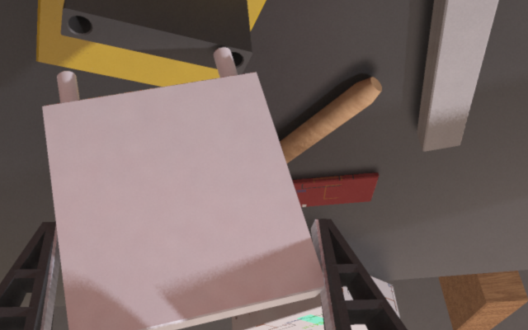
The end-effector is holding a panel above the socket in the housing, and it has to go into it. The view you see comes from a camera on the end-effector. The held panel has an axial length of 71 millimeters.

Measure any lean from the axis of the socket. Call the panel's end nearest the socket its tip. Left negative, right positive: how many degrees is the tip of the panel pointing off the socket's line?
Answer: -12.5°

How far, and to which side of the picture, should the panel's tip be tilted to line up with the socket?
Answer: 12.5° to the right

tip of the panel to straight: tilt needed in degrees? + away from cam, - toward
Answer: +5.8°

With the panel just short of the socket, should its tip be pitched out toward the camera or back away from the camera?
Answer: Back away from the camera

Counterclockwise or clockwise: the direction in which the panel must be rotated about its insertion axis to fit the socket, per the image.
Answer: clockwise

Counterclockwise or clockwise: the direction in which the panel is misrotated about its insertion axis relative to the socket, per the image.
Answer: counterclockwise

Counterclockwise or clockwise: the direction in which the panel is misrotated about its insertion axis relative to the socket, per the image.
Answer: counterclockwise

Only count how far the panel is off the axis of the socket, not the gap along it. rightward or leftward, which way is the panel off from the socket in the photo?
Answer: leftward

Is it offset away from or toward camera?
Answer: Away

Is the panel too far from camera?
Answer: Yes

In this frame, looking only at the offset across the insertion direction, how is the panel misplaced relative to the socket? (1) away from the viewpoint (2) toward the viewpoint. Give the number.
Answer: 1
